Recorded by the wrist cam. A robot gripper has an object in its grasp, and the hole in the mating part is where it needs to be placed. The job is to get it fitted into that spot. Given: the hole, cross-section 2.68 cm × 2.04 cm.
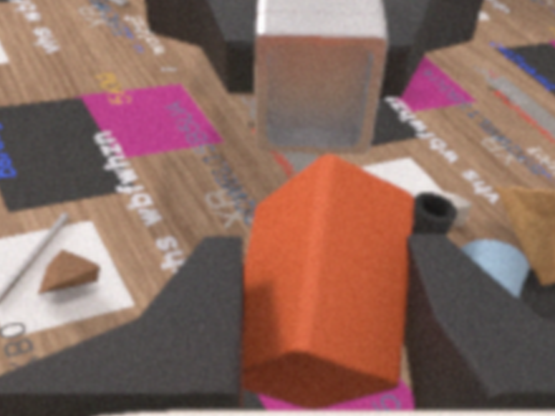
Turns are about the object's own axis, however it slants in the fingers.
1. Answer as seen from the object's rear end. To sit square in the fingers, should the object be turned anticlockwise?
Yes
